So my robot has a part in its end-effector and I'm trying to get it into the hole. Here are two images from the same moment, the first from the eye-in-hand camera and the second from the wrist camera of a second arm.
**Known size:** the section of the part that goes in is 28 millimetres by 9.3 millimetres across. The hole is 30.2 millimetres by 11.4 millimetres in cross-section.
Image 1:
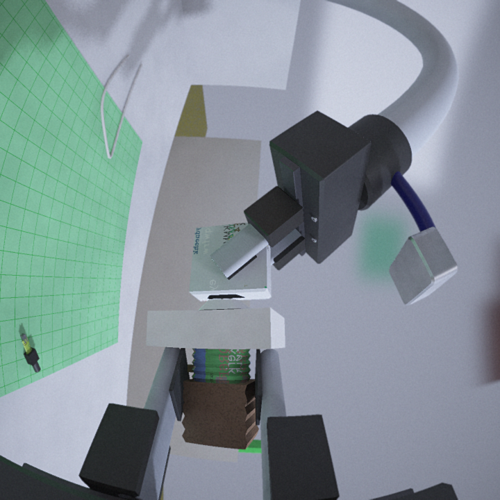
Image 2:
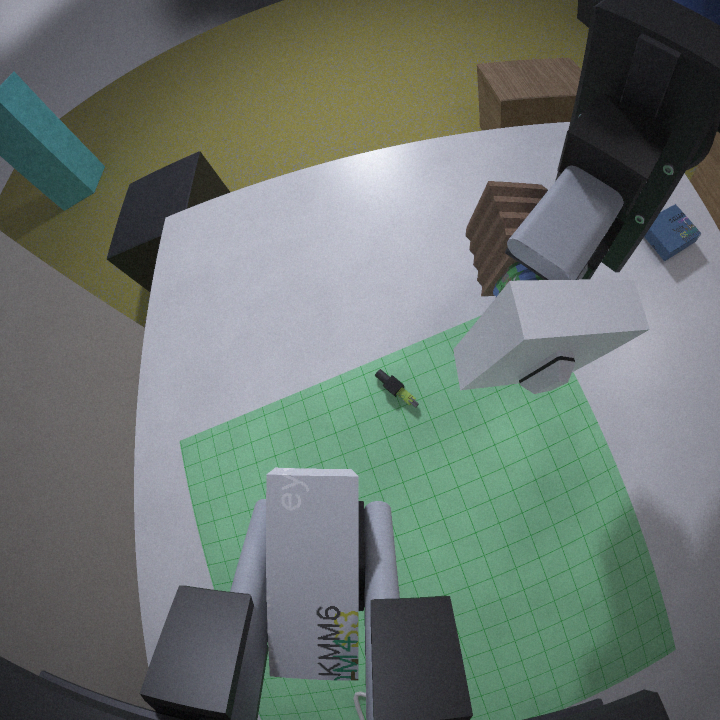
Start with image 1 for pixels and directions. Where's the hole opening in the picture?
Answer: x=224, y=296

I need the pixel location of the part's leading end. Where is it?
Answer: x=221, y=300

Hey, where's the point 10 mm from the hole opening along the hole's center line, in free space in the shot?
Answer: x=223, y=309

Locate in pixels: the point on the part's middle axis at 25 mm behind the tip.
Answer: x=221, y=352

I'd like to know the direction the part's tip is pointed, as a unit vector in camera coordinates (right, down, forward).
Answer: [-0.01, -0.94, 0.34]

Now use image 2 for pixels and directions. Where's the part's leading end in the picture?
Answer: x=552, y=387

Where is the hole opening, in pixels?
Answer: x=327, y=470

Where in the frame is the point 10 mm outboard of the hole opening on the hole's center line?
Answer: x=327, y=440

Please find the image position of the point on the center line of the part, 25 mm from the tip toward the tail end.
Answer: x=535, y=313

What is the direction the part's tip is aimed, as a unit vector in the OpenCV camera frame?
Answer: [0.10, 0.95, -0.29]

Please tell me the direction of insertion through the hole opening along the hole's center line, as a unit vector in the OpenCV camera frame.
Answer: [0.00, 0.96, -0.29]

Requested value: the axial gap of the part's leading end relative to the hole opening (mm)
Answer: 22.7

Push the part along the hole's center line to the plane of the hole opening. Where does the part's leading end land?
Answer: x=558, y=460

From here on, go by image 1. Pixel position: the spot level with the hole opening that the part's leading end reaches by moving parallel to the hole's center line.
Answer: x=223, y=256

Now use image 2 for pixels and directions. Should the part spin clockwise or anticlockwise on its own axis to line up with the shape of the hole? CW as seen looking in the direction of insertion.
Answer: Clockwise

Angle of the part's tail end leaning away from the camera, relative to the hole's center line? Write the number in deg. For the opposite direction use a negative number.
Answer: -1

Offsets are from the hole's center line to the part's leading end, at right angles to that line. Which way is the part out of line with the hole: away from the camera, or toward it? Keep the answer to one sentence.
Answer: It is out of line toward the camera.

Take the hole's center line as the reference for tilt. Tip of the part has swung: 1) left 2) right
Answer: 2

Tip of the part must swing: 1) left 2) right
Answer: 1

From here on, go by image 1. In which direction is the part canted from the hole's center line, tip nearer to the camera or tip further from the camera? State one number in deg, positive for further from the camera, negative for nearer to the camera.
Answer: -6
